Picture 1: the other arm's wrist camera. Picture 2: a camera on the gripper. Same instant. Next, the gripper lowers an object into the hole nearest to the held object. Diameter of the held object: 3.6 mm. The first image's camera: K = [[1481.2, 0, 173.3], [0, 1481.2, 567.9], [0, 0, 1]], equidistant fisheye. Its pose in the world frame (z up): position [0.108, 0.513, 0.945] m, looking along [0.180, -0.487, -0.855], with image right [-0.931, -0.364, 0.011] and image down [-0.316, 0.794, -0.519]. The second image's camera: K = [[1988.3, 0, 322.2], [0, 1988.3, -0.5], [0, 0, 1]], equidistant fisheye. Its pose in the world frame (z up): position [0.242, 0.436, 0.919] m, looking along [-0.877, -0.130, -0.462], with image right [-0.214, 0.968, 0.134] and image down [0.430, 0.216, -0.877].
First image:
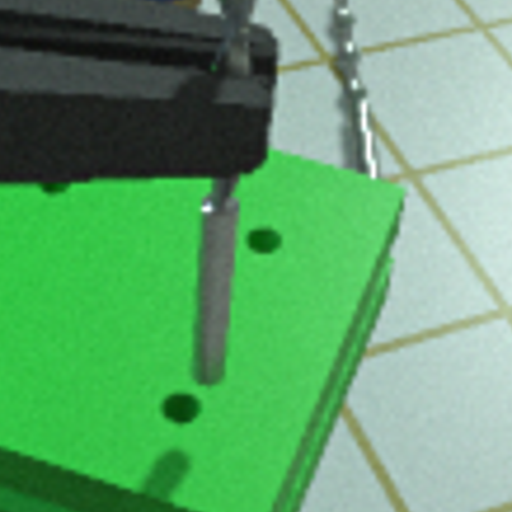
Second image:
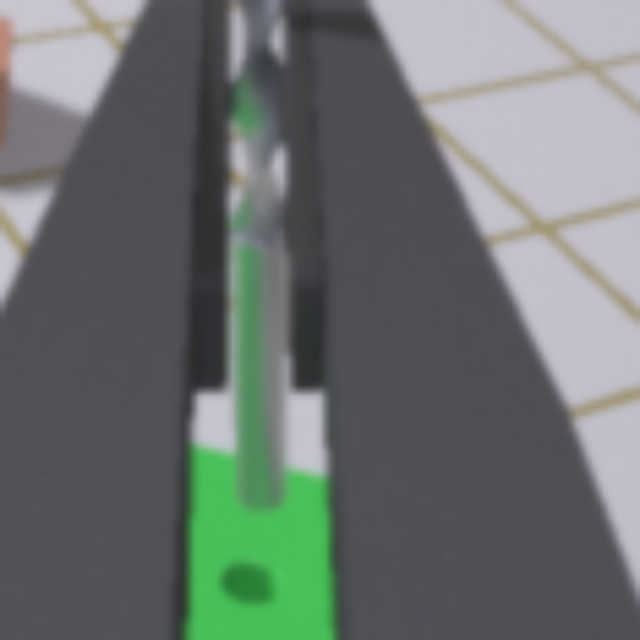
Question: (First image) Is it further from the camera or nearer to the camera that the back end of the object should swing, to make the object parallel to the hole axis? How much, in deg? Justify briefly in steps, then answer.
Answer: If it were straight, the object would be seen about 39° from end-on
It's seen about 46° from end-on
Its back end leans 46 - 39 = 7° further from the camera, so its leading end points nearer to the camera
Answer: 7° nearer
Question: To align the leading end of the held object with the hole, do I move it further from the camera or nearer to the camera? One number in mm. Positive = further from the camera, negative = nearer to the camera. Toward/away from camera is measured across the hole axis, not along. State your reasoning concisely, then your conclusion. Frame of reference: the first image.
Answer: The first image: leading end at (207, 376), hole at (181, 407)
The second image: leading end at (260, 498), hole at (251, 582)
Let g be the gap along the axis, d the offset away from the first image's camera, and s the offset to the right in the first image
s ≈ 2.7 mm
In the first image it looks 3.3 mm out along the axis: 0.61 g + 0.79 d - 0.01 s = 3.3
In the second image it looks 6.0 mm out along the axis: 0.71 g - 0.14 d + 0.69 s = 6.0
Solving: g = 5.8 mm, d = -0.2 mm
Answer: 0.2
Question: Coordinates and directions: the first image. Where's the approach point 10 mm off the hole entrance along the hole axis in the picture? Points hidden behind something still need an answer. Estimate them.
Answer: (182, 348)
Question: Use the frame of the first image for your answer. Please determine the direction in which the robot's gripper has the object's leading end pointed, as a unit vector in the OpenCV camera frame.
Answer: [-0.04, 0.62, 0.79]
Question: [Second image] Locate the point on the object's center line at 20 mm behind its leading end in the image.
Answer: (259, 266)
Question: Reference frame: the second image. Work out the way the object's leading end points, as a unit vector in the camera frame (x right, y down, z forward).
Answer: [-0.01, 0.89, 0.46]
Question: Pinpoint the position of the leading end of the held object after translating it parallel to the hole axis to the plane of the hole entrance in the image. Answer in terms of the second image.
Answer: (251, 556)
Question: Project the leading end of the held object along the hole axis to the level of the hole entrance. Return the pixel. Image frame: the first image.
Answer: (206, 410)
